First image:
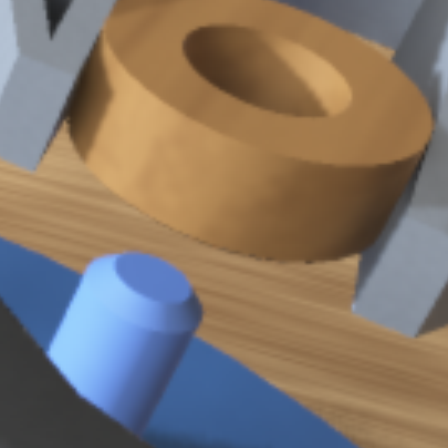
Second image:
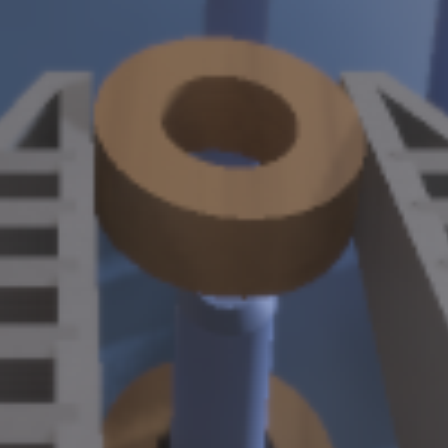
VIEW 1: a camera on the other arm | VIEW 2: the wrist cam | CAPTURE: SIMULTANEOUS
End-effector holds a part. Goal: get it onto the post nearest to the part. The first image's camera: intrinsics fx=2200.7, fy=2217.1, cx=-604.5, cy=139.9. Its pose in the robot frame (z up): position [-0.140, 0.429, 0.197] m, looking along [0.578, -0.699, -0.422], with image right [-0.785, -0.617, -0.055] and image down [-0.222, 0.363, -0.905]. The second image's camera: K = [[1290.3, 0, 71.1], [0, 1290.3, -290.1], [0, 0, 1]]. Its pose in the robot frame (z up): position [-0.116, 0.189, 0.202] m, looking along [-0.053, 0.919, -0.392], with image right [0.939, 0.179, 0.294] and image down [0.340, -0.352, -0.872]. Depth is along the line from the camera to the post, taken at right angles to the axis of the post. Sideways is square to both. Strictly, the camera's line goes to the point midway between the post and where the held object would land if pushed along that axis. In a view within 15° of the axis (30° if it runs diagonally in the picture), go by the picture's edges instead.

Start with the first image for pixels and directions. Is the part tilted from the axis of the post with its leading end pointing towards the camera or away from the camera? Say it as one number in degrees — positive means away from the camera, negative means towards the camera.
-0.1
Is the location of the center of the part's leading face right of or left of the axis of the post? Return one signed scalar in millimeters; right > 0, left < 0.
1.0
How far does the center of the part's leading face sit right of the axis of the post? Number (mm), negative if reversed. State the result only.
1.0
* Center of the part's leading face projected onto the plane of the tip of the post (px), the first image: (167, 278)
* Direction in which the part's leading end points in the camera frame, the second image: [-0.04, 0.93, 0.37]
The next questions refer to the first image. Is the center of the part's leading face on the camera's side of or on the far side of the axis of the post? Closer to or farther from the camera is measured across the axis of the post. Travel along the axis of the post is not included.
Far side
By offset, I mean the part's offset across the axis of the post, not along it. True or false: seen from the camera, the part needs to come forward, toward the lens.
True
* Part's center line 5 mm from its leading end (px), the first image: (248, 110)
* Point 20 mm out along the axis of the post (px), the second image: (236, 104)
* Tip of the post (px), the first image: (152, 277)
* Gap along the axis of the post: 10.5 mm
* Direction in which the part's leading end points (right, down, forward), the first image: [-0.16, 0.82, 0.55]
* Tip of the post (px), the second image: (226, 282)
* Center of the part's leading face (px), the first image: (222, 167)
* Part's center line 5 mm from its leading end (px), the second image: (225, 151)
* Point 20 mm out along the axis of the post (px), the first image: (260, 58)
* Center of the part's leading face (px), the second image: (221, 197)
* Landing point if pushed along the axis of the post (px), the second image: (216, 288)
